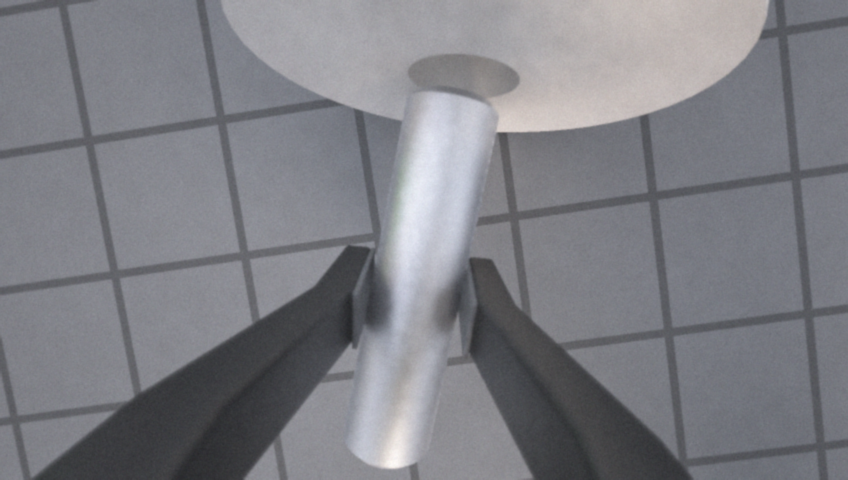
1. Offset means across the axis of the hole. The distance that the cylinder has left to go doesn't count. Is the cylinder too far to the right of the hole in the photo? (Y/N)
N

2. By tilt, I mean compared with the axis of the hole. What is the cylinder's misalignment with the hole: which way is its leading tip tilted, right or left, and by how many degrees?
Right, 5.8 degrees

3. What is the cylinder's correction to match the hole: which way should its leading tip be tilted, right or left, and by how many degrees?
Left, 5.8 degrees

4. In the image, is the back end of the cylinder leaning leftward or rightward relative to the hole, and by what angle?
Leftward, 5.8°
